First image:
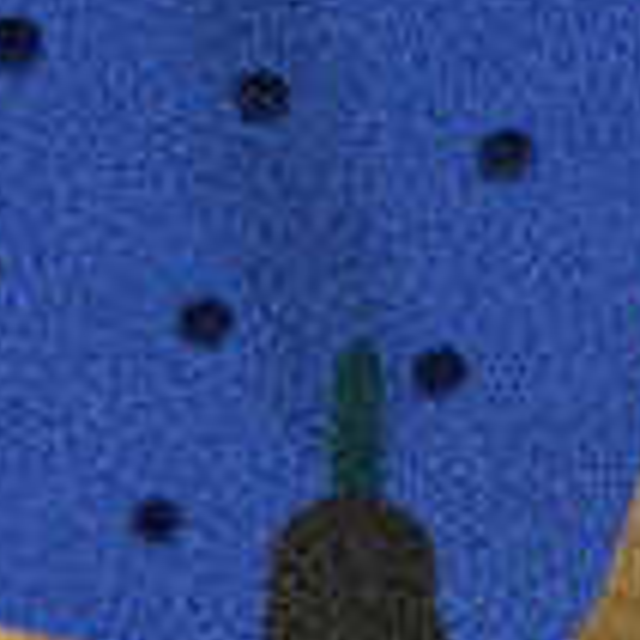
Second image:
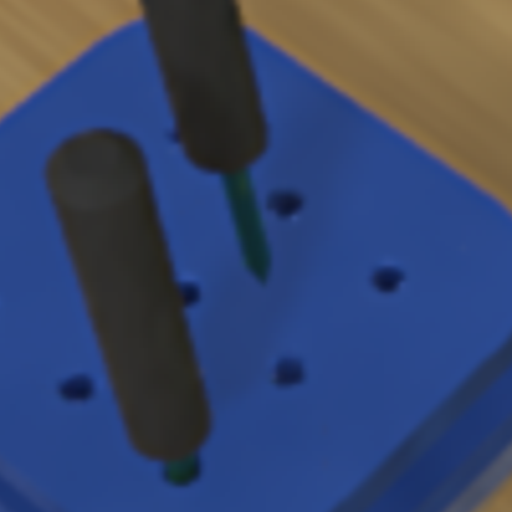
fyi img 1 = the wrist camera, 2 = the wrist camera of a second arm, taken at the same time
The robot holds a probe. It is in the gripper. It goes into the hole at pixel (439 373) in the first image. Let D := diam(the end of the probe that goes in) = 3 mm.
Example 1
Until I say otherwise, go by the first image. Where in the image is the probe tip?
(359, 338)
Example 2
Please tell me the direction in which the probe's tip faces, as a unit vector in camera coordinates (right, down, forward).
[0.06, -0.46, 0.89]
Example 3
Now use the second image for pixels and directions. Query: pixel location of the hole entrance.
(287, 369)
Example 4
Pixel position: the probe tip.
(264, 283)
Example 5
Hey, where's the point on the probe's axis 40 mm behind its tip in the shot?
(200, 45)
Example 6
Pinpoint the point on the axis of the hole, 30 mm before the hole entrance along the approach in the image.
(255, 210)
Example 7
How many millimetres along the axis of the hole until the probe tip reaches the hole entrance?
5.6 mm
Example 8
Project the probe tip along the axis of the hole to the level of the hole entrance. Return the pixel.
(270, 312)
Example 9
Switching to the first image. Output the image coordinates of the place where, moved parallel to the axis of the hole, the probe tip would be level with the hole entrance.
(357, 298)
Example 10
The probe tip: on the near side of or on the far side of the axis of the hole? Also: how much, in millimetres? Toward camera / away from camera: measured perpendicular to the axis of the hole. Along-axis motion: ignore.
near side, 6.1 mm
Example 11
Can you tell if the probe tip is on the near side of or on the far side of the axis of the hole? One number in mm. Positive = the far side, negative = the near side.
-6.1
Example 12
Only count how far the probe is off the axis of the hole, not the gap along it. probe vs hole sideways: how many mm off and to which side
4.9 mm, left
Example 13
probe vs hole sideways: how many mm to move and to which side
4.9 mm, right
